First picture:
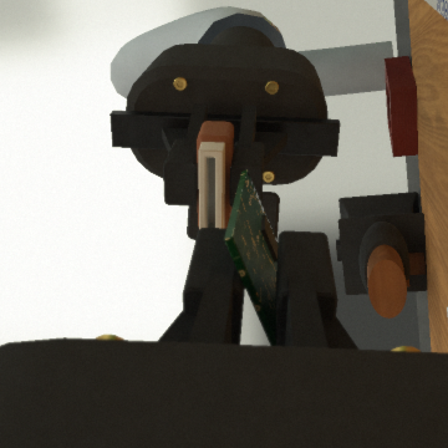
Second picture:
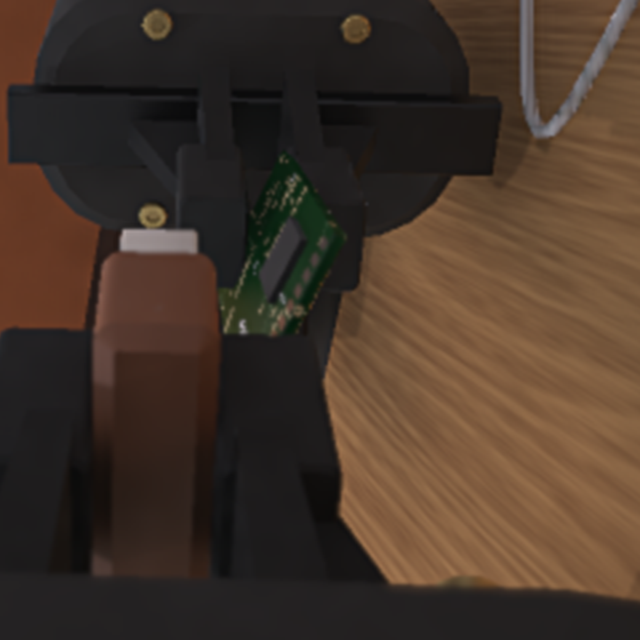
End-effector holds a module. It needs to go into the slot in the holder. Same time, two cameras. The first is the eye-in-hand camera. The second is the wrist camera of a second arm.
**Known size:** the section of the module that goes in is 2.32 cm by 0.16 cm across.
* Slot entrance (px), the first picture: (210, 196)
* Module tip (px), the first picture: (260, 209)
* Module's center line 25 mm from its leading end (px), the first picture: (258, 236)
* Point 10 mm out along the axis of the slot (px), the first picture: (207, 211)
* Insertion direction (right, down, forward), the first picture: [0.01, -0.43, 0.90]
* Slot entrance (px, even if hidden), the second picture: (156, 358)
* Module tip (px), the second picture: (291, 327)
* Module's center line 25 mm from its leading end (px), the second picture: (272, 273)
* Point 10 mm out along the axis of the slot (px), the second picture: (157, 313)
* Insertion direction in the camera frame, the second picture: [-0.02, 0.45, -0.89]
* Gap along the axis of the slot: 12 mm
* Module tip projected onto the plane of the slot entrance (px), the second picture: (301, 383)
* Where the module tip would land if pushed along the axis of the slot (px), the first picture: (261, 191)
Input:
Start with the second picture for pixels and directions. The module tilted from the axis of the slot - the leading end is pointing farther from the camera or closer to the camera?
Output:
Closer
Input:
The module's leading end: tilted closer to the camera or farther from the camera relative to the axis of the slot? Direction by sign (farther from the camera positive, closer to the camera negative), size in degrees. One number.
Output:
-12
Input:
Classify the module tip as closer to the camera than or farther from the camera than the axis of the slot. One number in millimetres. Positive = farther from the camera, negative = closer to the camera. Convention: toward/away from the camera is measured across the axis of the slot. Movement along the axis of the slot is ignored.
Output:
4
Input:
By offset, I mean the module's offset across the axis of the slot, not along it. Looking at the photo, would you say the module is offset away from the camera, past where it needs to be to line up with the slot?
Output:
Yes
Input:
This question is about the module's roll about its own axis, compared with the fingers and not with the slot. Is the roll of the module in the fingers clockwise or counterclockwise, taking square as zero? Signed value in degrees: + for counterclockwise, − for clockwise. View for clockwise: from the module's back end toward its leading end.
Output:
24
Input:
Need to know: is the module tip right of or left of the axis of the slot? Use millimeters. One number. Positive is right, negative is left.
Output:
14
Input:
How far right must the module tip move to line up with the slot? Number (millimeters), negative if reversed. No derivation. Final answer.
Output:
-14
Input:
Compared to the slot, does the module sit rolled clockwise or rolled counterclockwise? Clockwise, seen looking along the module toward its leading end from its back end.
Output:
Counterclockwise
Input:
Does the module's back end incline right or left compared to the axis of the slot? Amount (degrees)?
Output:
2 degrees left
